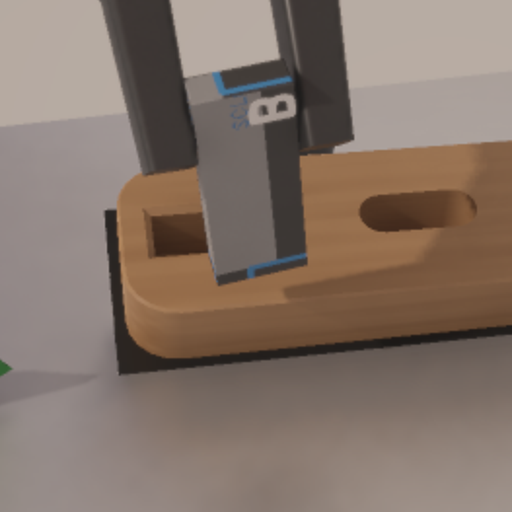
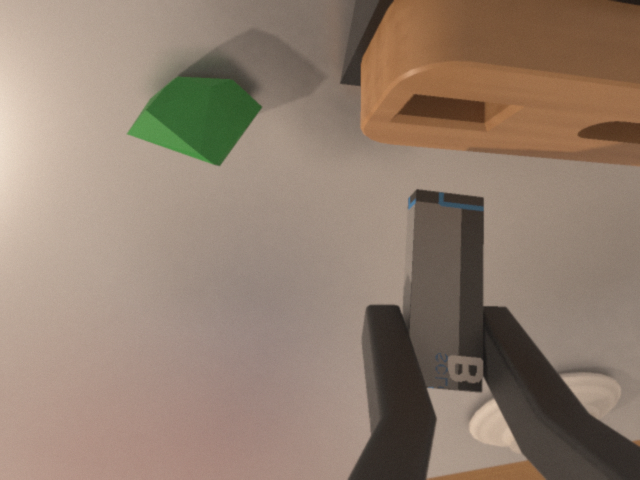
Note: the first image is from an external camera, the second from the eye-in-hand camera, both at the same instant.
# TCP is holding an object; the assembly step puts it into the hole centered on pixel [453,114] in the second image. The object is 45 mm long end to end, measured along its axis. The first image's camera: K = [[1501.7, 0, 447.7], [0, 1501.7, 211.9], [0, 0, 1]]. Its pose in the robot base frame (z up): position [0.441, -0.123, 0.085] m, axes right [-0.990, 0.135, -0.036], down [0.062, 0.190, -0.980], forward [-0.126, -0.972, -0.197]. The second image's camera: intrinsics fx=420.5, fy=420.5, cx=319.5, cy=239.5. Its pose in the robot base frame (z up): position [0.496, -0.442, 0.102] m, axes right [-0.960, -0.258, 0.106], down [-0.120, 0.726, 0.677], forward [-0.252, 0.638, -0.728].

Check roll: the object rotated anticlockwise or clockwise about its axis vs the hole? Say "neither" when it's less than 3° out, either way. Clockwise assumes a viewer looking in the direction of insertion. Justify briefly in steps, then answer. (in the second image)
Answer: Across its tip, its midline runs from (412, 193) to (477, 201)
Matched to the hole, that would run from (413, 191) to (476, 202)
So it's rolled about 6° anticlockwise
So: Anticlockwise
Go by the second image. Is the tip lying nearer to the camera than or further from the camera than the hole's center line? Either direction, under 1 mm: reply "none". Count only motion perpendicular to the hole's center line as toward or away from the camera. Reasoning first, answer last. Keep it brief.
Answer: The second image: tip at (445, 197), hole at (453, 114)
The first image: tip at (258, 263), hole at (205, 228)
Let g be the gap along the axis, d the offset away from the second image's camera, and s the offset to the right in the second image
s ≈ -2.3 mm
In the second image it looks 19.3 mm out along the axis: 0.92 g + 0.4 d + 0.01 s = 19.3
In the first image it looks -6.4 mm out along the axis: 0.63 g - 0.64 d + 0.44 s = -6.4
Solving: g = 12.1 mm, d = 20.4 mm
So: Further
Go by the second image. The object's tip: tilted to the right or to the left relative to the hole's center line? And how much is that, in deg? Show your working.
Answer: Tip at (445, 197)
30 mm back along its center line: (441, 320)
If it were straight, that would be at (448, 320)
The difference has a component of 6.3 px to the left
At about 4.47 px/mm, that's 6.3 / 4.47 = 1.4 mm
Its rear end leans asin(1.4 / 30) = 3° that way, so its tip points to the right
So: 3° right
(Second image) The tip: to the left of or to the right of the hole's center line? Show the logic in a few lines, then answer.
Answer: Tip at (445, 197), hole at (453, 114)
Gap along the axis ≈ 12.2 mm
Pushed straight in, it lands at (444, 149)
Its miss has a component of 10.6 px to the left
Scale that way ≈ 4.63 px/mm
Offset = 10.6 / 4.63 = 2.3 mm
So: Left
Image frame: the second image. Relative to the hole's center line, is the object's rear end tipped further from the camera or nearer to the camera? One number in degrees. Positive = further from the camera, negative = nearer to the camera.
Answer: -6
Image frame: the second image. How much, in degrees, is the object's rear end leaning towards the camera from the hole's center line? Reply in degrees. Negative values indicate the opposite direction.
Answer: +6
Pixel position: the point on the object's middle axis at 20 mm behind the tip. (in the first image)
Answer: (250, 187)
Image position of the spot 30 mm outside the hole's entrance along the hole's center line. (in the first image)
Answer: (205, 123)
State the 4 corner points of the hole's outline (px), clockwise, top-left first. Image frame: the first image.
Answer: (150, 212), (254, 203), (260, 244), (155, 253)
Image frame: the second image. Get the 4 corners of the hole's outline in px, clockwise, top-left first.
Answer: (417, 97), (514, 108), (484, 129), (397, 120)
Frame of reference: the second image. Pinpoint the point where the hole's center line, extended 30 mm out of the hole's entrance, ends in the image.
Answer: (457, 262)
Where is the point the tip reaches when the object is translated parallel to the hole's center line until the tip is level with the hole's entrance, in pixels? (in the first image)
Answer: (256, 302)
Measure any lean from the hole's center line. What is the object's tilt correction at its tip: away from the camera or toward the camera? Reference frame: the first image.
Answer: The tip needs 4° away from the camera.
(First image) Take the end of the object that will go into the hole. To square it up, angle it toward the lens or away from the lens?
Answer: Away from the lens
